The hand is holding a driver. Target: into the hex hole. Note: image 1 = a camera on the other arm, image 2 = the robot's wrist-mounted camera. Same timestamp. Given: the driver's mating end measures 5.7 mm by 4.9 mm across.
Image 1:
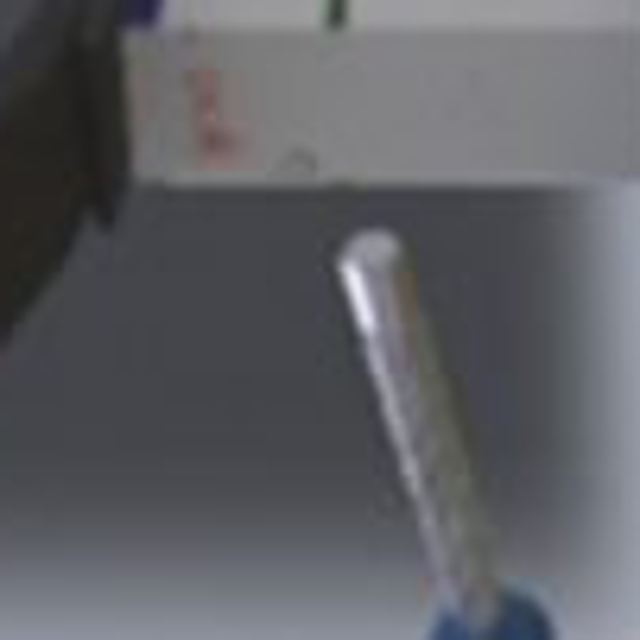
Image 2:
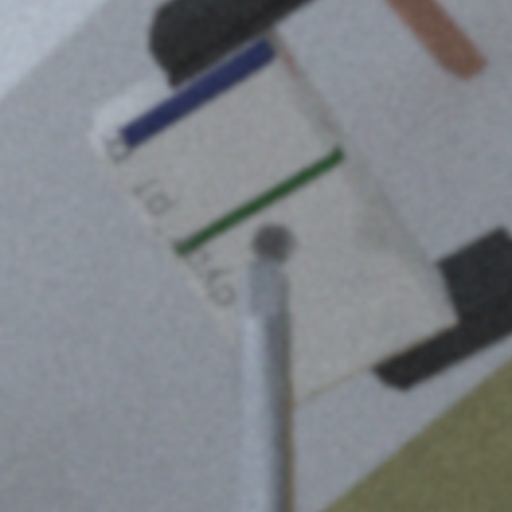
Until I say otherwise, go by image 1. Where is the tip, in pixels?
(370, 249)
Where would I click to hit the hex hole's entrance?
(407, 110)
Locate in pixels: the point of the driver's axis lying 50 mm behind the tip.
(467, 567)
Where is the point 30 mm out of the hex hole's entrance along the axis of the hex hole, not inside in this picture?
(408, 372)
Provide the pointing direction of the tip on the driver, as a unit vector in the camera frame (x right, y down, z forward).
[-0.19, -0.80, -0.57]
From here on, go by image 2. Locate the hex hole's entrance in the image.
(273, 244)
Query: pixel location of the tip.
(263, 275)
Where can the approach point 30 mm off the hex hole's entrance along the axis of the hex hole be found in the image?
(286, 359)
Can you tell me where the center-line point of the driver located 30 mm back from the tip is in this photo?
(264, 470)
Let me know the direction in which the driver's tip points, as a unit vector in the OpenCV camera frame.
[0.17, -0.62, 0.76]
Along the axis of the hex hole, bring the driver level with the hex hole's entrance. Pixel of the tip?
(258, 222)
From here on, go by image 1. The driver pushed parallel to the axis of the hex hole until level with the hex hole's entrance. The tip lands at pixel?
(368, 110)
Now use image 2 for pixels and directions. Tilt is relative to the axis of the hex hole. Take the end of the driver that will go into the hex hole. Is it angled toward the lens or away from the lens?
Toward the lens
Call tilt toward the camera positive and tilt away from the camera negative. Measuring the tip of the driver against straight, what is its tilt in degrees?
+14°
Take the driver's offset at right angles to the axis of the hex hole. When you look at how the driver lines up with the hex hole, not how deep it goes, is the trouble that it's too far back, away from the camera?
No
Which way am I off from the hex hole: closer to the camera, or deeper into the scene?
Closer to the camera.
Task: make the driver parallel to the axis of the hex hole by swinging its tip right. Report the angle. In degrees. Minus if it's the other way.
-3
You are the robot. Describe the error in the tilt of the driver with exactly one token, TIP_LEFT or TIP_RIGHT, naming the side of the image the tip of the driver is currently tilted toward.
TIP_RIGHT
